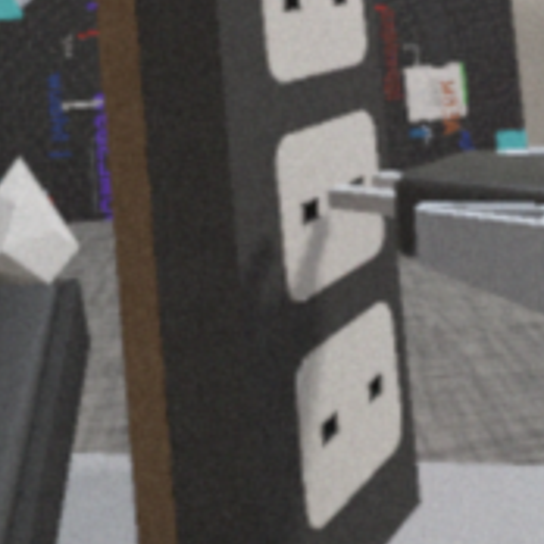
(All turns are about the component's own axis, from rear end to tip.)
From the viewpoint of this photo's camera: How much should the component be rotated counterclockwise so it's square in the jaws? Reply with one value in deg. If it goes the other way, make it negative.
5
